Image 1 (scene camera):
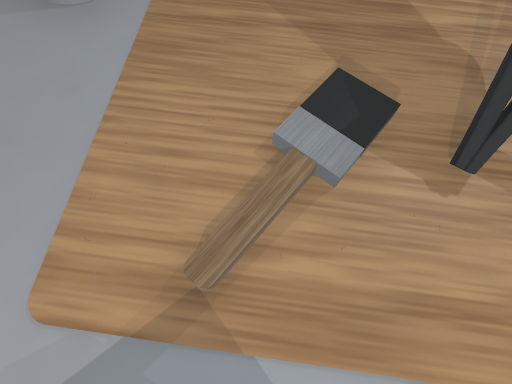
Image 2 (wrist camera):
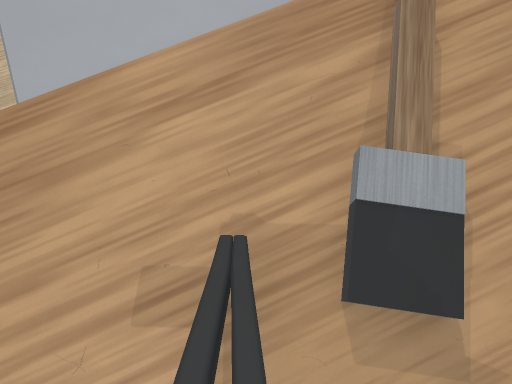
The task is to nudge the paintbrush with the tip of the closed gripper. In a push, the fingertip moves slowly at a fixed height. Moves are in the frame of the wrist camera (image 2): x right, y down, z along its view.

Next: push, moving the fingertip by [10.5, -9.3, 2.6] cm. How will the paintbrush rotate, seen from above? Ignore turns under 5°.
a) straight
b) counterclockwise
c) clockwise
c

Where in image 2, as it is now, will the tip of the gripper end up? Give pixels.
[442, 57]

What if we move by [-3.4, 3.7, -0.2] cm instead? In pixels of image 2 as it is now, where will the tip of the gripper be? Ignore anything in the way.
[156, 332]

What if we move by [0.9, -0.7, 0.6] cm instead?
[254, 228]

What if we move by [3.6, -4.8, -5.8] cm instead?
[347, 112]

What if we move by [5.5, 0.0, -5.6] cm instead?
[406, 275]
